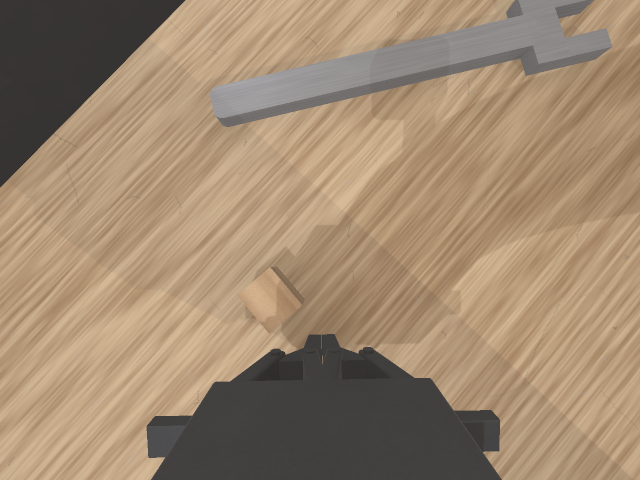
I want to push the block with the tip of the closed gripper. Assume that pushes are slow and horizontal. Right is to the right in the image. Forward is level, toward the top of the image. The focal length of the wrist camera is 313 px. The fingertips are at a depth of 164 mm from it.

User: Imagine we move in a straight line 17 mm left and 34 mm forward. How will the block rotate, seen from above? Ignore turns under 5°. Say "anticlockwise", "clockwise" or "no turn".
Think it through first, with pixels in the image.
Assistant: The push goes from [321, 351] to [289, 287].
In the image, it goes mostly up.
The center of mass is at [273, 297].
The push's line passes right of the center of mass.
Pushing up, right of the center of mass, turns it counterclockwise.
Answer: anticlockwise
